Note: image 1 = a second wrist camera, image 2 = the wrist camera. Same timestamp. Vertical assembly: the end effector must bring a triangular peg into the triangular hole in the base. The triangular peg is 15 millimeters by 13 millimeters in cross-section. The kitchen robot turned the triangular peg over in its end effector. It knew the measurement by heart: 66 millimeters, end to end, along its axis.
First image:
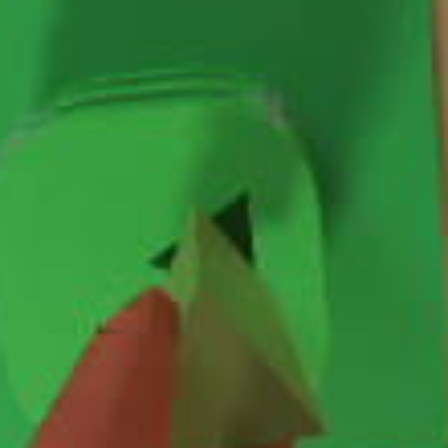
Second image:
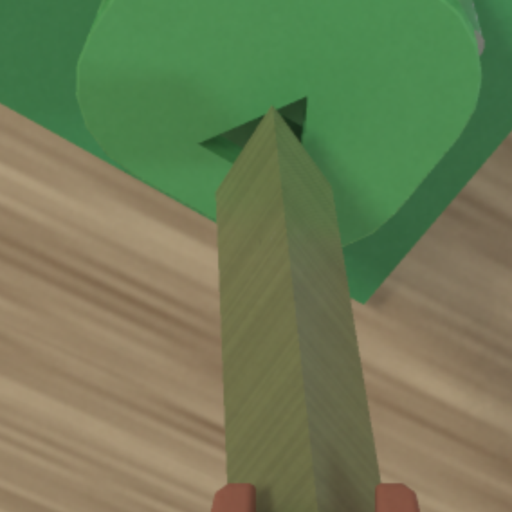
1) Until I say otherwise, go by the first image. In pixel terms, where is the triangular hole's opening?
(218, 255)
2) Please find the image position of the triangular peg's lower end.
(206, 268)
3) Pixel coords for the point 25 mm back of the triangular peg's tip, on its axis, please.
(210, 302)
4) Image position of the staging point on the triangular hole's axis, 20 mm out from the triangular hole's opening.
(219, 301)
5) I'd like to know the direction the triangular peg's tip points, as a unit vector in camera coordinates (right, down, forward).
[-0.01, -0.22, 0.98]
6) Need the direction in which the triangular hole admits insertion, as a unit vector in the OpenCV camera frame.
[0.00, -0.35, 0.94]
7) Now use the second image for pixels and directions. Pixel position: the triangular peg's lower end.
(273, 161)
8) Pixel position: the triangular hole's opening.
(268, 148)
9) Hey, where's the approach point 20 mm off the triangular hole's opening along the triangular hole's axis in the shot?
(262, 231)
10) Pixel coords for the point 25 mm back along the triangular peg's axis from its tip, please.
(287, 292)
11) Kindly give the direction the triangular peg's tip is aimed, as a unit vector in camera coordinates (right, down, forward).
[-0.09, -0.56, 0.82]
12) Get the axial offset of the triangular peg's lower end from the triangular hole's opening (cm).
0.57
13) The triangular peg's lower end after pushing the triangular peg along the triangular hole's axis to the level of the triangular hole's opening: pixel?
(274, 140)
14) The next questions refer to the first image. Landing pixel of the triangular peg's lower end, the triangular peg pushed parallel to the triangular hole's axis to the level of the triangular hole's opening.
(206, 256)
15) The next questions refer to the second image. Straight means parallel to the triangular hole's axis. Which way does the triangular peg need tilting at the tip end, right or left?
Right
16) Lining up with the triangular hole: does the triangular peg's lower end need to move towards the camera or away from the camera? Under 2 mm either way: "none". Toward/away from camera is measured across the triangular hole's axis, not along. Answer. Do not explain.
none
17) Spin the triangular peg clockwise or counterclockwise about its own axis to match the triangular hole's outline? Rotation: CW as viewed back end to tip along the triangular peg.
clockwise
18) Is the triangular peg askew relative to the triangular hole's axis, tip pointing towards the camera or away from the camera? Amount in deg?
5° towards
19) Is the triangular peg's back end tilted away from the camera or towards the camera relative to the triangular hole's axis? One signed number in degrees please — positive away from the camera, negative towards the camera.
+5
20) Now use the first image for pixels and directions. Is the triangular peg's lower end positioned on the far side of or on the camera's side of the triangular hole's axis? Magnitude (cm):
0.01 cm to the far side
